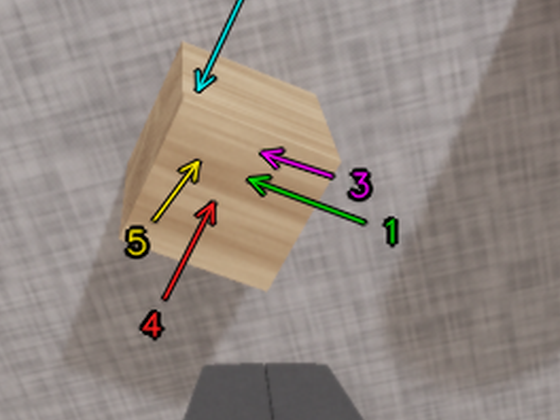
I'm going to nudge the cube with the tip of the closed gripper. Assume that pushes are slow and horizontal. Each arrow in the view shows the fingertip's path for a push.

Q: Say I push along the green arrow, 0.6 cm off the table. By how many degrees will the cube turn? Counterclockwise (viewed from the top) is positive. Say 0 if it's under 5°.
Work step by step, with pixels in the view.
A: The push goes from [363, 222] to [250, 179].
In the view, it goes mostly left.
The center of mass is at [223, 162]. Projected to the push's height, it's at [220, 136].
The push's line passes below the center of mass.
Pushing left, below the center of mass, turns it clockwise.
Answer: -24
